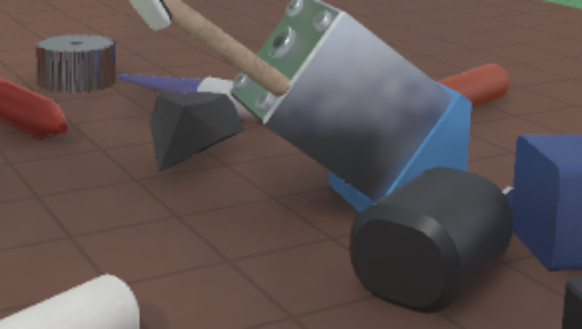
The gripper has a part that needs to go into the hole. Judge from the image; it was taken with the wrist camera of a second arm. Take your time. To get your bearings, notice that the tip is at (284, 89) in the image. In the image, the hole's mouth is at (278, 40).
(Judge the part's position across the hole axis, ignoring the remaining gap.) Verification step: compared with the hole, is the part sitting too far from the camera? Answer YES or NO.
NO

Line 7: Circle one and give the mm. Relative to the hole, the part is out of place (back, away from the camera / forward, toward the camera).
Forward, toward the camera, 38.1 mm

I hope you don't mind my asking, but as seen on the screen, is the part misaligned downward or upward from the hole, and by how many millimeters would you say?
Downward, 10.0 mm

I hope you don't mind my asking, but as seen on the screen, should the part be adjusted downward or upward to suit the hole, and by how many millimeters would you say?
Upward, 10.0 mm

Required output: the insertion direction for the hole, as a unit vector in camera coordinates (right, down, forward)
[0.76, 0.55, 0.35]

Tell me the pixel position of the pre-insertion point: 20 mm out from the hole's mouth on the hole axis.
(228, 2)

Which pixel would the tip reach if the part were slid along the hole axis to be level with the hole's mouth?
(305, 103)

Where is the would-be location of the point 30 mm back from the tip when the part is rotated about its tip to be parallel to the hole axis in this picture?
(195, 25)
